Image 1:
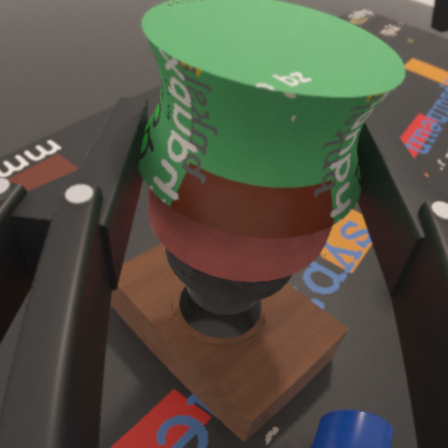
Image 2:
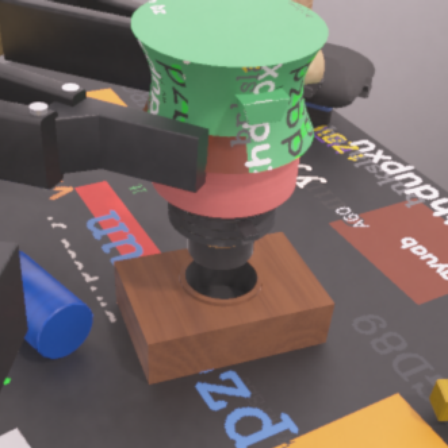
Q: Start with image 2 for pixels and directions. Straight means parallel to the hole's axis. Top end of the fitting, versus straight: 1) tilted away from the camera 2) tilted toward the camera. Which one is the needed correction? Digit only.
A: 1

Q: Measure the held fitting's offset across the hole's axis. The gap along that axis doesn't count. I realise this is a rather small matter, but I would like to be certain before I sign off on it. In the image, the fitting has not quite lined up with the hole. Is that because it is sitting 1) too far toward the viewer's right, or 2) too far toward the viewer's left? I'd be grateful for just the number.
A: 2
